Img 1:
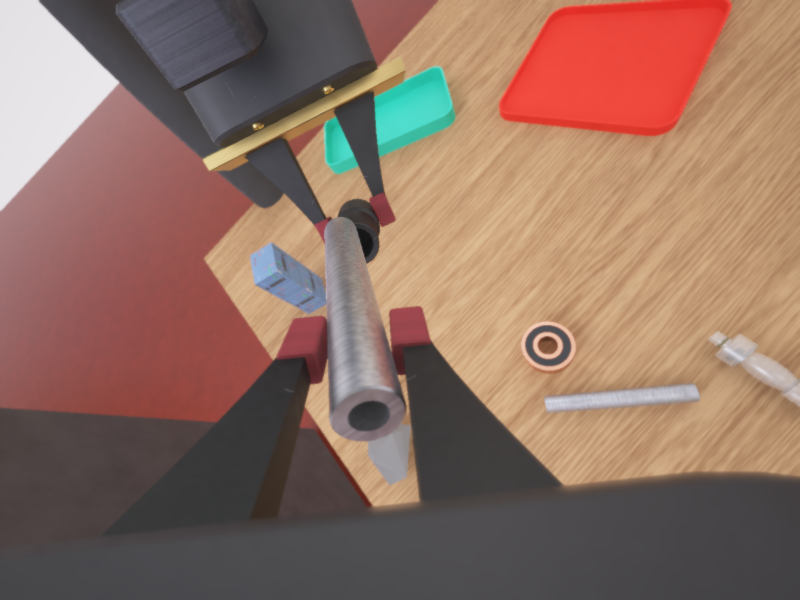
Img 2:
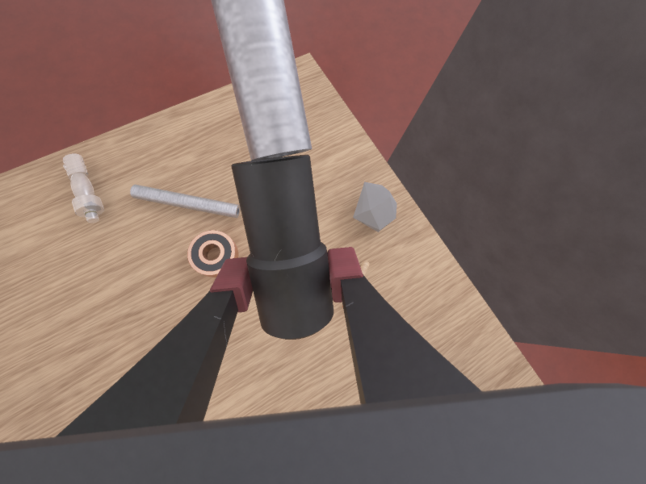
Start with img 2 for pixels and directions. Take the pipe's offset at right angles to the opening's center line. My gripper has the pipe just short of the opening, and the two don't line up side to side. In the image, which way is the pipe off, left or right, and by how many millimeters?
Right, 2.8 mm
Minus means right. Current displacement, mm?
-2.8 mm
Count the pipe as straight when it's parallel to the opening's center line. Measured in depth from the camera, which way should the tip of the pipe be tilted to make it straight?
Away from the camera
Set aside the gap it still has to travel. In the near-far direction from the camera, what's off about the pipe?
It's too near the camera.
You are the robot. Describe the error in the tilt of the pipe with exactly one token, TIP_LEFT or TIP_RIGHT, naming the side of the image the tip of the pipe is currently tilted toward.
TIP_RIGHT
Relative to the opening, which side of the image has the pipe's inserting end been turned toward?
Right
